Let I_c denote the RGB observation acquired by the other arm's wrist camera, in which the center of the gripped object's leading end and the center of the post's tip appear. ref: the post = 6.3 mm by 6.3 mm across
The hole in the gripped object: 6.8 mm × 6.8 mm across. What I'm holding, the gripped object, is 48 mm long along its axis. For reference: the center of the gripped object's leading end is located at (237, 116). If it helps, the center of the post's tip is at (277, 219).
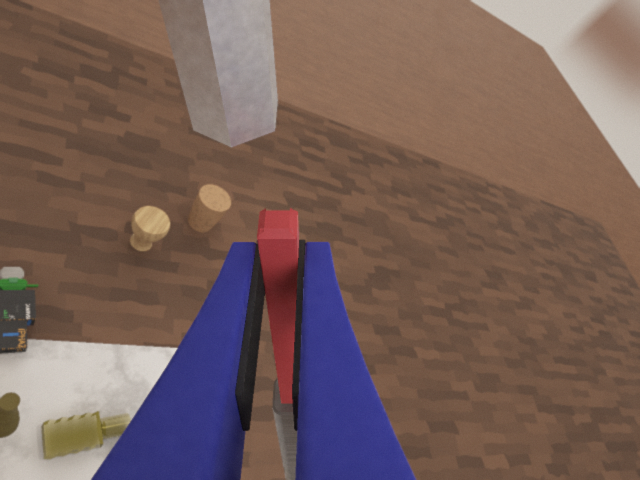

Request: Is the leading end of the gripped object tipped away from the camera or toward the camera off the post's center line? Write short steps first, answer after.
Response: If it were straight, the gripped object would be seen about 55° from end-on
It's seen about 50° from end-on
Its tail end leans 55 - 50 = 5° toward the camera, so its leading end points away from the camera
Final answer: away
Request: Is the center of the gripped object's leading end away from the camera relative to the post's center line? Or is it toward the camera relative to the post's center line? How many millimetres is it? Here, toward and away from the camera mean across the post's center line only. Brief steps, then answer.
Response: Leading end at (237, 116), post at (277, 219)
Gap along the axis ≈ 11.1 mm
Pushed straight on, it lands at (244, 169)
Its miss has a component of 53.5 px away from the camera
Scale that way ≈ 4.11 px/mm
Offset = 53.5 / 4.11 = 13.0 mm
Final answer: 13.0 mm away
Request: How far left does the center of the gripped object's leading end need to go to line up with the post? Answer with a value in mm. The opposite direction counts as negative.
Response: -4.3
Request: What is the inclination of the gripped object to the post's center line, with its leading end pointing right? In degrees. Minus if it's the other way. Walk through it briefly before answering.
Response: Leading end at (237, 116)
10 mm back along its center line: (227, 61)
If it were straight, that would be at (228, 58)
The difference has a component of 0.9 px left
At about 7.03 px/mm, that's 0.9 / 7.03 = 0.1 mm
Its tail end leans asin(0.1 / 10) = 1° that way, so its leading end points right
Final answer: +1
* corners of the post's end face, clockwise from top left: (262, 207), (294, 207), (292, 231), (259, 231)
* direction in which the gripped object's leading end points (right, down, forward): [0.00, 0.58, 0.82]
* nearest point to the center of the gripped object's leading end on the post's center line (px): (272, 166)
